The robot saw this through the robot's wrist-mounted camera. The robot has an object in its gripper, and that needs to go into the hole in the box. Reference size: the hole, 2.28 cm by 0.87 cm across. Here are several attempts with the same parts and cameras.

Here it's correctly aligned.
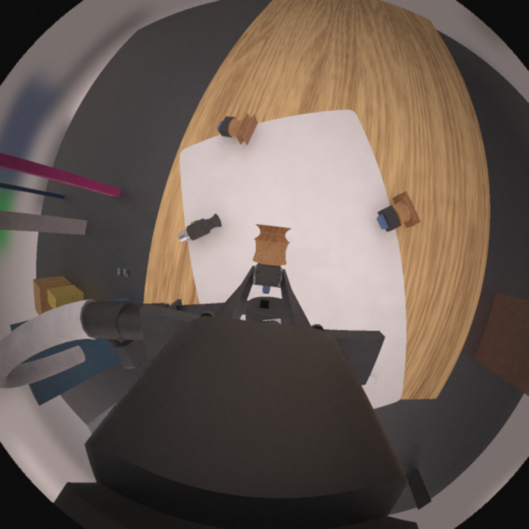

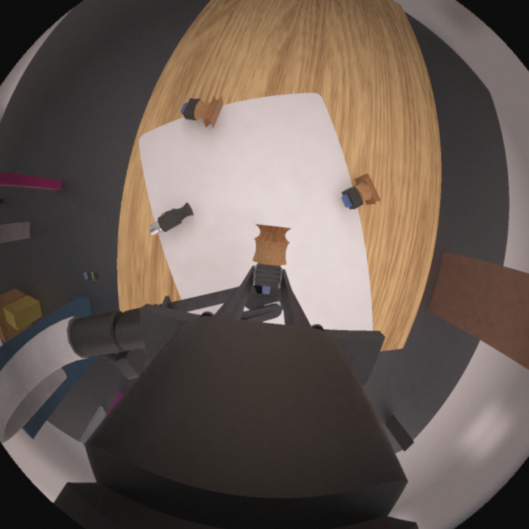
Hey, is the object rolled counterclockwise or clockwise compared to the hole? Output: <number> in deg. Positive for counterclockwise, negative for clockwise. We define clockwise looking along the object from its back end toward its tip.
-17.0
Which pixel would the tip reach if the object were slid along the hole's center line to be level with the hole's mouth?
[265, 298]

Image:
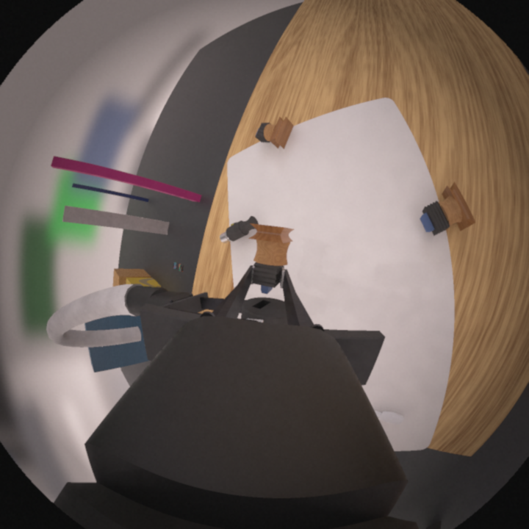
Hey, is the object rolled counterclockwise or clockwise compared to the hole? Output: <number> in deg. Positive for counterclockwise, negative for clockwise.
+10.2
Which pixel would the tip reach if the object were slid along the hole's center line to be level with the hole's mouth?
[265, 302]

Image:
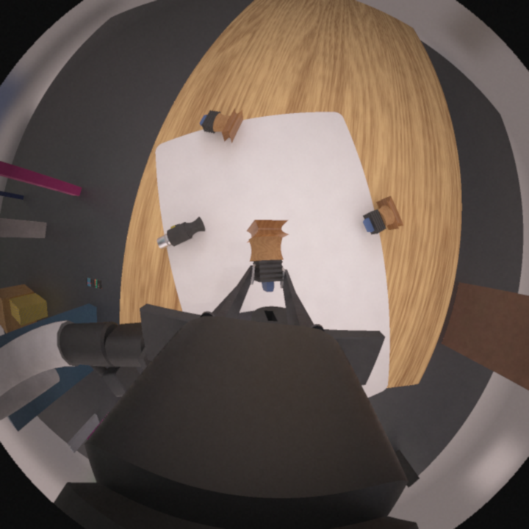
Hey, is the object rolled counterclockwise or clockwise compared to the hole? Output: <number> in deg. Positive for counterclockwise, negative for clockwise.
+3.2
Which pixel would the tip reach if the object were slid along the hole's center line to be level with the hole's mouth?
[265, 312]

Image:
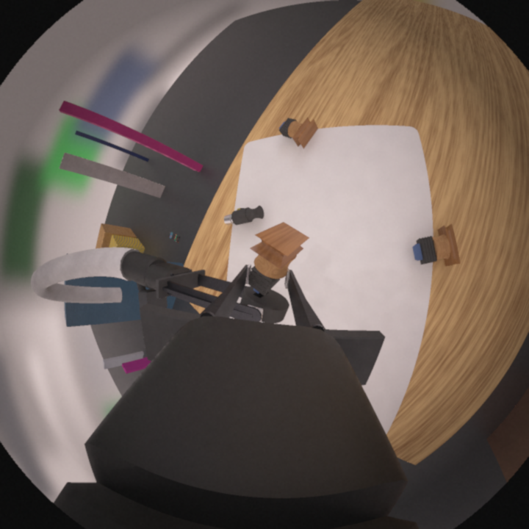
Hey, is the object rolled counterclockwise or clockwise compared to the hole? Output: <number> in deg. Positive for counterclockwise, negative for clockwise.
+0.3
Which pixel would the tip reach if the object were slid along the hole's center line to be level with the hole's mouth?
[257, 295]
